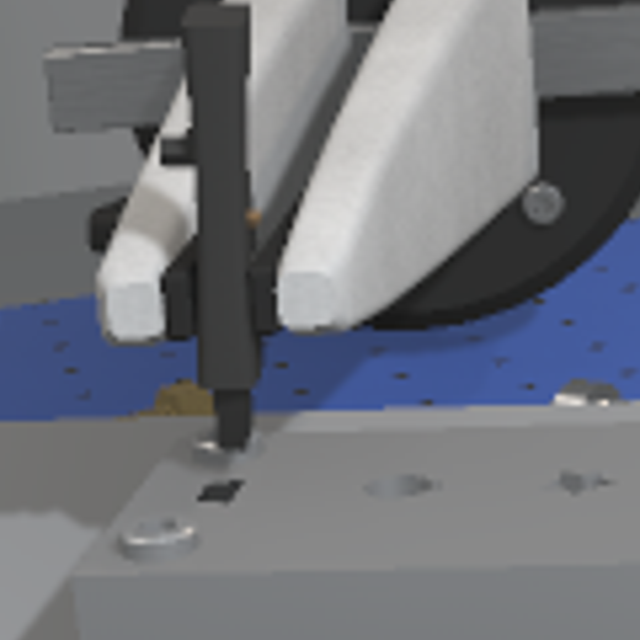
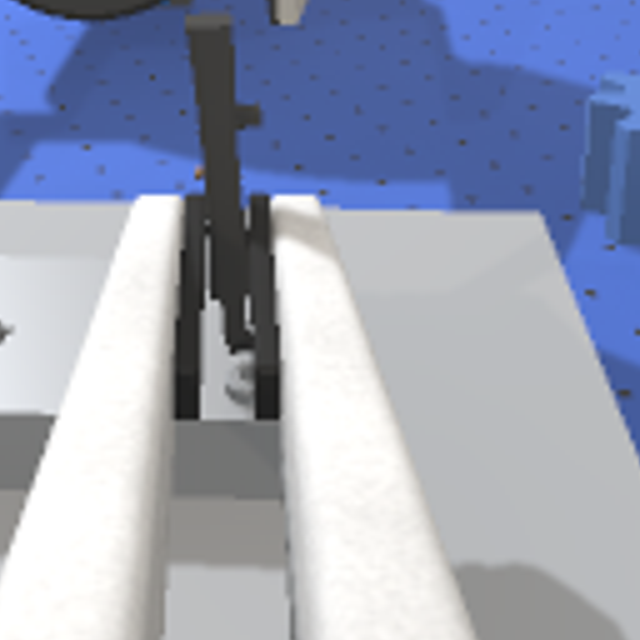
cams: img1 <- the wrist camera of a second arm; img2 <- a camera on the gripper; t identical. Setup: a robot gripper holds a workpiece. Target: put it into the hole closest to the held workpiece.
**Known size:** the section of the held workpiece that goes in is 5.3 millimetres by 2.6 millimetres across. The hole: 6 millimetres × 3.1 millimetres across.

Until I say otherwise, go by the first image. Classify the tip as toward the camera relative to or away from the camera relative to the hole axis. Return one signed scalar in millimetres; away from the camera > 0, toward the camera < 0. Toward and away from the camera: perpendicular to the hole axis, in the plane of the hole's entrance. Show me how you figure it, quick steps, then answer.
The first image: tip at [234, 440], hole at [219, 491]
The second image: tip at [235, 335], hole at [243, 341]
Let g be the gap along the axis, d the offset away from the first image's camera, and s the offset to the right in the first image
s ≈ 1.7 mm
In the first image it looks 4.0 mm out along the axis: 0.95 g + 0.31 d = 4.0
In the second image it looks 0.6 mm out along the axis: 0.85 g - 0.51 d - 0.11 s = 0.6
Solving: g = 3.1 mm, d = 3.5 mm
Final answer: 3.5

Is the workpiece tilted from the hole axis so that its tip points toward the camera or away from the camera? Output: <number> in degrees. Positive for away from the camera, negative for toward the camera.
6

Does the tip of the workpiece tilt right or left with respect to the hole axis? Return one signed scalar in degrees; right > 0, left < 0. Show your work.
Tip at [234, 440]
30 mm back along its center line: [218, 83]
If it were straight, that would be at [196, 76]
The difference has a component of 20.9 px right
At about 12.83 px/mm, that's 20.9 / 12.83 = 1.6 mm
Its upper end leans asin(1.6 / 30) = 3° that way, so its tip points left
Final answer: -3
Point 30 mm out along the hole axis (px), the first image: [180, 124]
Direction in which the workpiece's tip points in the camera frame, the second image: [0.08, 0.98, 0.20]
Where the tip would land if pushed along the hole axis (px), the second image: [235, 359]
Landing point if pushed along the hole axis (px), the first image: [238, 475]

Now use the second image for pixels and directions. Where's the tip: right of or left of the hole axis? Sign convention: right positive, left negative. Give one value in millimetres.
-0.9
